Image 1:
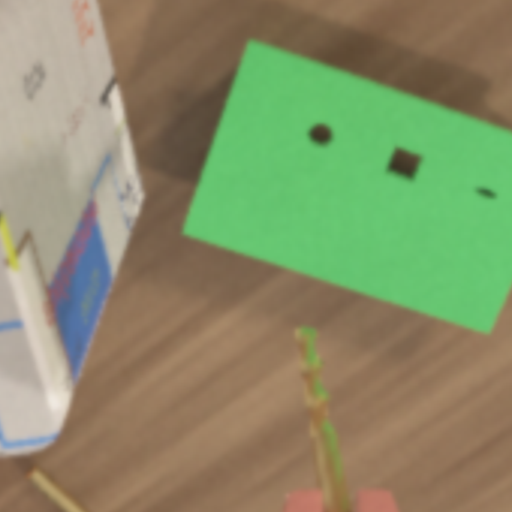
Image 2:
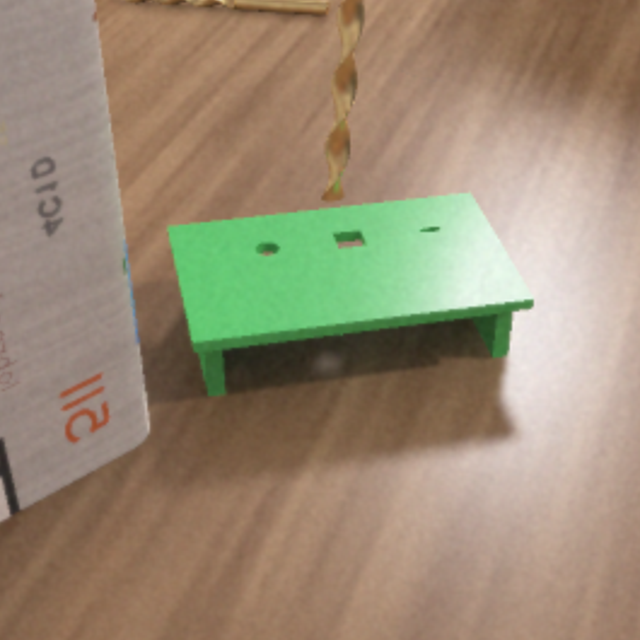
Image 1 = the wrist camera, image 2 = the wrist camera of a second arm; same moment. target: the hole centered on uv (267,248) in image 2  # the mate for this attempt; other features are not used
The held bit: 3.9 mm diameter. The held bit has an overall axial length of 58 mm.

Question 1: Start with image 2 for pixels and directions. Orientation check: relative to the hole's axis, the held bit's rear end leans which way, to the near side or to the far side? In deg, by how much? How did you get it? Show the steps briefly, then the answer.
If it were straight, the held bit would be seen about 60° from end-on
It's seen about 63° from end-on
Its rear end leans 63 - 60 = 3° to the far side, so its leading end points to the near side
Answer: 3° to the far side

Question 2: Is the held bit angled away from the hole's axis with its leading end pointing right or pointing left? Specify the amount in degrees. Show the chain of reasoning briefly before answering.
Leading end at (332, 198)
20 mm back along its center line: (345, 72)
If it were straight, that would be at (332, 74)
The difference has a component of 12.9 px right
At about 6.98 px/mm, that's 12.9 / 6.98 = 1.8 mm
Its rear end leans asin(1.8 / 20) = 5° that way, so its leading end points left
Answer: 5° left

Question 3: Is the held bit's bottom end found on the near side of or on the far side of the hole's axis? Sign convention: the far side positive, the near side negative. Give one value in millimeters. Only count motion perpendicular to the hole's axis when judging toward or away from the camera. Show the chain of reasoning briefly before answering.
Image 2: leading end at (332, 198), hole at (267, 248)
Image 1: leading end at (306, 332), hole at (320, 135)
Let g be the gap along the axis, d the offset away from image 2's camera, and s the offset to the right in image 2
s ≈ 11.0 mm
In image 2 it looks 7.3 mm out along the axis: 0.85 g + 0.53 d - 0.02 s = 7.3
In image 1 it looks 31.5 mm out along the axis: 0.33 g - 0.83 d + 0.45 s = 31.5
Solving: g = 23.1 mm, d = -22.8 mm
Answer: -22.8

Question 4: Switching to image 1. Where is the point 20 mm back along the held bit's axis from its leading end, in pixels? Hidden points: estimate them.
(317, 397)

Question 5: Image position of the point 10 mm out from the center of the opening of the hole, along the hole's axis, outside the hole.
(319, 155)

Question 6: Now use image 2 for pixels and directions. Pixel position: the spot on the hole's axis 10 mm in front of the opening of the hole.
(265, 199)

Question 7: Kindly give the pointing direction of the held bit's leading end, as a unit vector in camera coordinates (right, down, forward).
[-0.09, 0.78, 0.62]

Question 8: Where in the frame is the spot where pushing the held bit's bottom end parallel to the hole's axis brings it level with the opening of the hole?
(332, 321)

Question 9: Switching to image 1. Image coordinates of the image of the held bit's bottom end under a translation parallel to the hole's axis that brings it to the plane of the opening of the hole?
(309, 271)

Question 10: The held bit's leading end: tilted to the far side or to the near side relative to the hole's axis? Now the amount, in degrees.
1° to the near side
